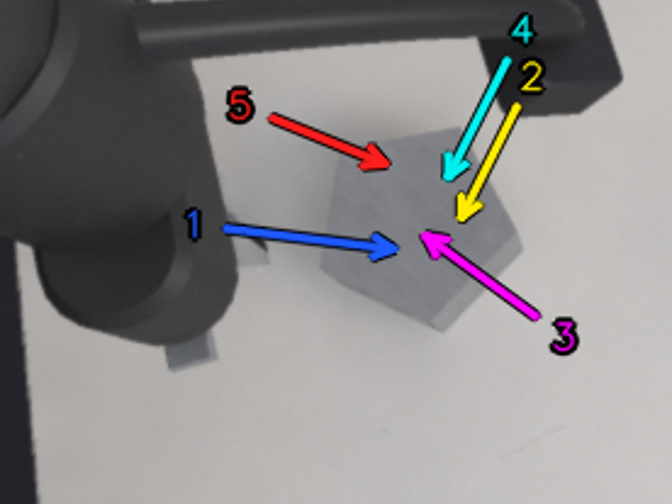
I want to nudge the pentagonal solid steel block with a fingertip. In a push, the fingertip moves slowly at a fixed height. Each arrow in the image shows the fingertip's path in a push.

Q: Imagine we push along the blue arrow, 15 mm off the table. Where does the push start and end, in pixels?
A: From (226, 228) to (393, 249)

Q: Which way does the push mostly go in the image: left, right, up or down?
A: right

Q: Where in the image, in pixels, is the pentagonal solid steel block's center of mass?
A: (420, 228)

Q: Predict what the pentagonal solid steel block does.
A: It slides, and turns counterclockwise by about 25° (seen from above).
